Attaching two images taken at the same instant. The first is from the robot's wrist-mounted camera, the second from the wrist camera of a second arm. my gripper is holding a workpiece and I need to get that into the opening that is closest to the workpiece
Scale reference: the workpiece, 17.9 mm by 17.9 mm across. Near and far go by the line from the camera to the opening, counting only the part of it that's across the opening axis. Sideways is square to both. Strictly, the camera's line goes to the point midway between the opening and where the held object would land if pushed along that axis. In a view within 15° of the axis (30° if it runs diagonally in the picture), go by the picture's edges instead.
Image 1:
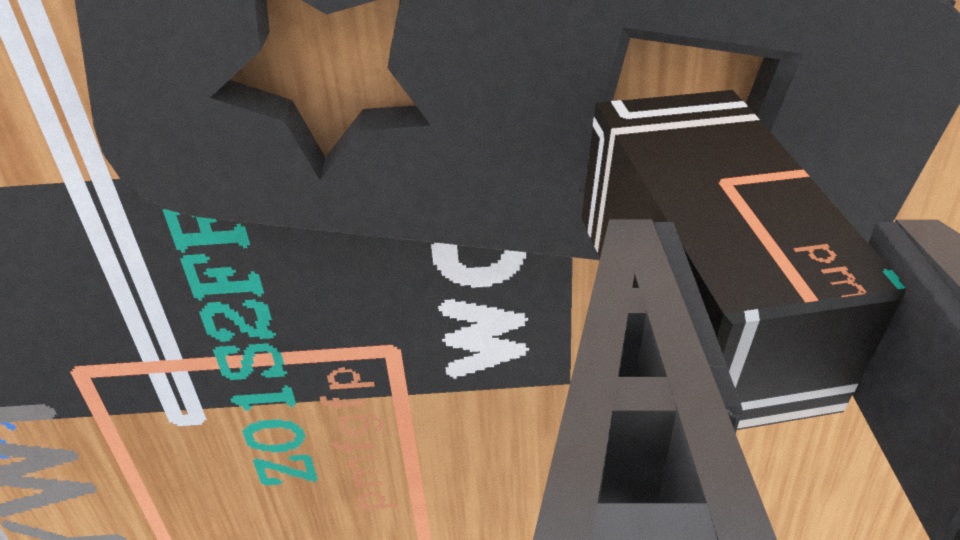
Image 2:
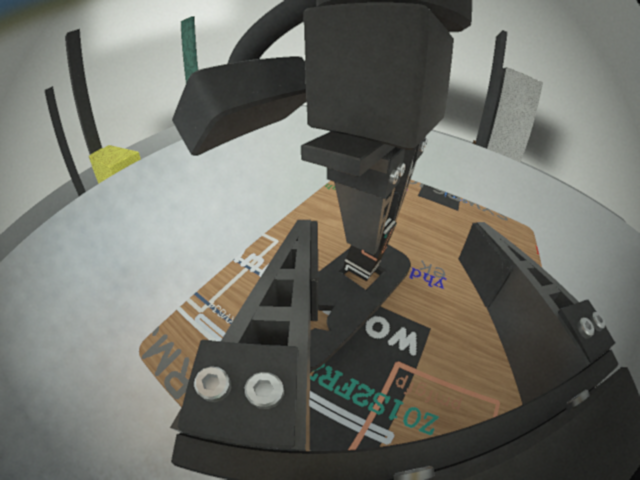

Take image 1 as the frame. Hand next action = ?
Tilt the workpiece's rear end 5° left and 9° toward the camera, pivoting on its tip. Roll it 9° clockwise, as seen from its rear end. Shift the workpiece 5.5 mm right and 3.5 mm away from the camera. Then push it straight in.
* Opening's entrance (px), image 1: (685, 126)
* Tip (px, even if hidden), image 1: (651, 154)
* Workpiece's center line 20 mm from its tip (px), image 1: (715, 251)
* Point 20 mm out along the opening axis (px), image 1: (726, 201)
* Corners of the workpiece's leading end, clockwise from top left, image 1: (598, 104), (724, 92), (698, 197), (585, 211)
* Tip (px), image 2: (360, 268)
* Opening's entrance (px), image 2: (363, 270)
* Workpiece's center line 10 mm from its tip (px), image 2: (364, 257)
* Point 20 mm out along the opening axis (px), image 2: (367, 250)
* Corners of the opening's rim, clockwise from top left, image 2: (342, 271), (360, 255), (383, 270), (366, 287)
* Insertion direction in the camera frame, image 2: [-0.02, 0.76, 0.65]
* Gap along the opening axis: 8.4 mm
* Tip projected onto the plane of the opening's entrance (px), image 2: (358, 276)
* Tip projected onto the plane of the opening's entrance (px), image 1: (639, 125)
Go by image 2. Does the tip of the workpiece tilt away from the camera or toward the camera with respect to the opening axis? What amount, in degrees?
Toward, 7°
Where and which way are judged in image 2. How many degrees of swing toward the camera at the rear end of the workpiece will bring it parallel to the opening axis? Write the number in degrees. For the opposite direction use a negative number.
7
